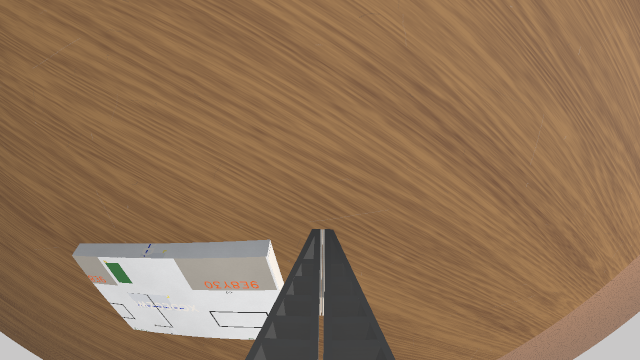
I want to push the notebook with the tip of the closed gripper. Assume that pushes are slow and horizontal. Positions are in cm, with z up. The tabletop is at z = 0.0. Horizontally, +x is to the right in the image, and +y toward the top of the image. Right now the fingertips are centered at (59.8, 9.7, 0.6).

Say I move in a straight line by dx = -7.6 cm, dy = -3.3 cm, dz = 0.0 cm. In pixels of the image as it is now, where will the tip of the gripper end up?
(185, 276)

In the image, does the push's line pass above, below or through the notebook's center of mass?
Above it

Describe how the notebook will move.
It slides, and turns counterclockwise by about 10° (seen from above).
